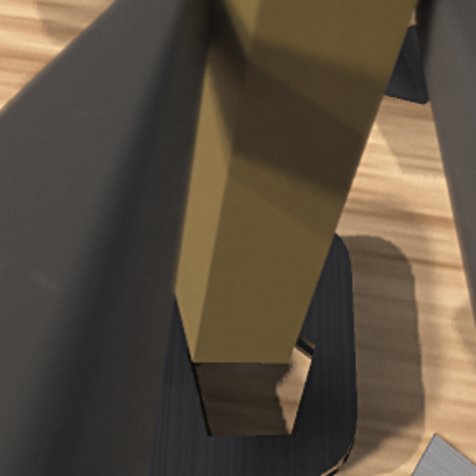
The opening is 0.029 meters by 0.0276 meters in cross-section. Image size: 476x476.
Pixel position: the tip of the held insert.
(242, 296)
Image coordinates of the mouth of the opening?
(250, 370)
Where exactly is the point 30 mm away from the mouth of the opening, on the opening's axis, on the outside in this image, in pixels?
(239, 340)
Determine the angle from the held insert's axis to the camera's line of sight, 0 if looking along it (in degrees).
25 deg
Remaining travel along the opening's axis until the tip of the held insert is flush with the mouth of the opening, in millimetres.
Unclear from nearly end-on: about 49 to 73 mm. A side view would settle it.
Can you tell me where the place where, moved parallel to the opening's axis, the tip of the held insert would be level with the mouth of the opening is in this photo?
(263, 371)
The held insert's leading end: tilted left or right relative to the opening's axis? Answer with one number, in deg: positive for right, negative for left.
-10
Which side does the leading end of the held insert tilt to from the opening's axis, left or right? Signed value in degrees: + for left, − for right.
10
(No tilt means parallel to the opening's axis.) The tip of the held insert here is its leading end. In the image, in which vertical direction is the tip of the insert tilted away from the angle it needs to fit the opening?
Down
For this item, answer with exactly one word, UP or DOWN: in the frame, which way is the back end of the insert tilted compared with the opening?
UP
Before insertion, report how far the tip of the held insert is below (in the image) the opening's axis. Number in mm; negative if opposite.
0.0
